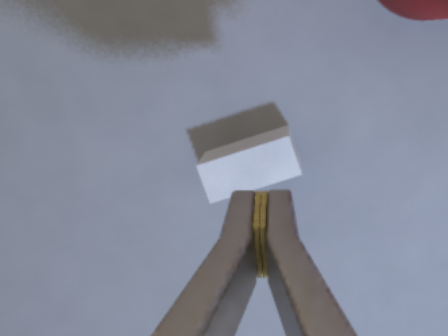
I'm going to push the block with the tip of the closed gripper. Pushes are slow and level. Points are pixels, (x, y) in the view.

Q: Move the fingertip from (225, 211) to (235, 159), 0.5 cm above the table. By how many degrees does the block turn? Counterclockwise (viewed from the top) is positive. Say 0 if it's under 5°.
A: -39
